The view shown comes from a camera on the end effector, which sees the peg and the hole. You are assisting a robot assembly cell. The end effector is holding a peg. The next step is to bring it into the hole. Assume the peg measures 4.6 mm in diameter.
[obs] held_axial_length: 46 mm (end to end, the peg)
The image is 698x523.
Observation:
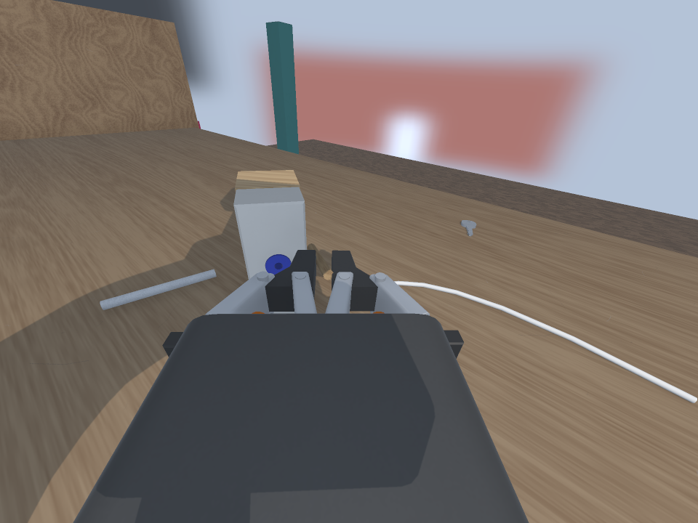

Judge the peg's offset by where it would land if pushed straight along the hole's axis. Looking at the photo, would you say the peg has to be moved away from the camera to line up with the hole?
Yes
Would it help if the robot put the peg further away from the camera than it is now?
Yes
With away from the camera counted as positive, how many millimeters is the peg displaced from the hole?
-9.6 mm
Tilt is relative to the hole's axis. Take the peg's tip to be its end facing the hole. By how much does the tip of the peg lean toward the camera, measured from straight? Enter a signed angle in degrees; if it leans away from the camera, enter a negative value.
-15°
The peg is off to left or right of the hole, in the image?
Right
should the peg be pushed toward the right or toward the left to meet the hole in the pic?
toward the left
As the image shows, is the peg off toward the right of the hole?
Yes
